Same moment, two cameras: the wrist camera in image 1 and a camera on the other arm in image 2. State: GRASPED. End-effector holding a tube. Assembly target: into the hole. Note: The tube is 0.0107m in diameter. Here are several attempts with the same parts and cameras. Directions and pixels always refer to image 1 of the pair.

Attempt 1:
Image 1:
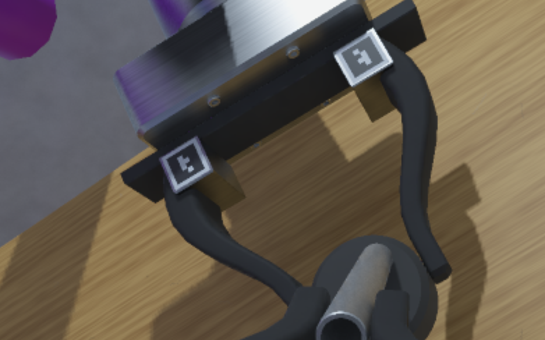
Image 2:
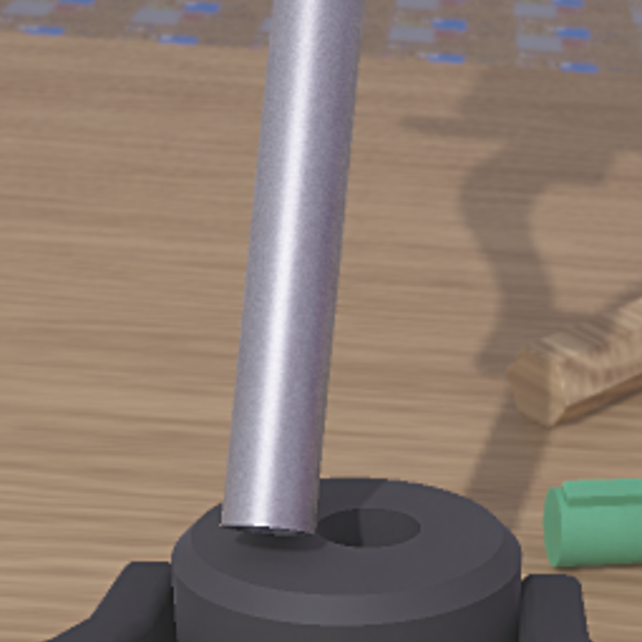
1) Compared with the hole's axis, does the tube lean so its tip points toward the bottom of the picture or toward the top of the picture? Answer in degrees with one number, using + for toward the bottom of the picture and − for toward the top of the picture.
-26
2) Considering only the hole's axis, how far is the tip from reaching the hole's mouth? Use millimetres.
2.7 mm

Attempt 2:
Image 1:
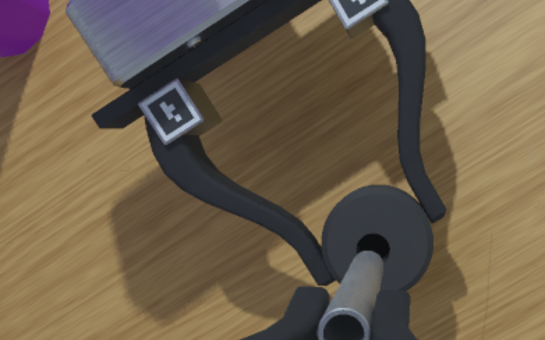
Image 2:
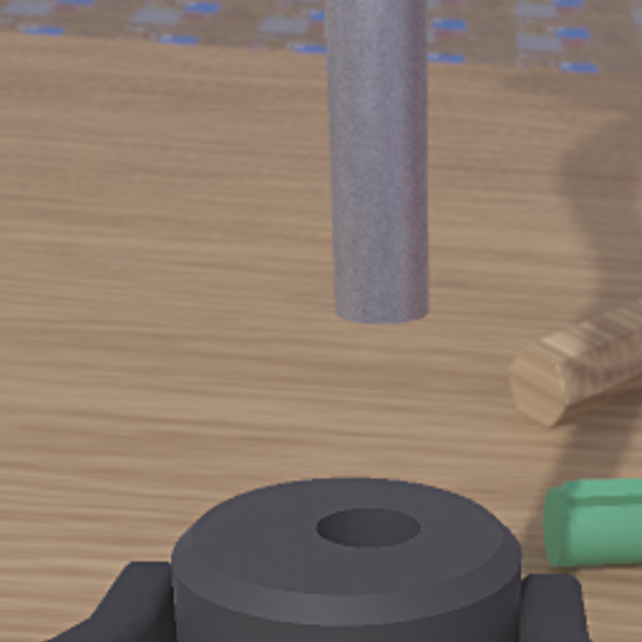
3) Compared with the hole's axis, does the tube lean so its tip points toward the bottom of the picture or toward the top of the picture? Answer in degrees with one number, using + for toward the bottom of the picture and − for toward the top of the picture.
+2
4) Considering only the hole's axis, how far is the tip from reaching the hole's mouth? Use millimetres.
26.0 mm
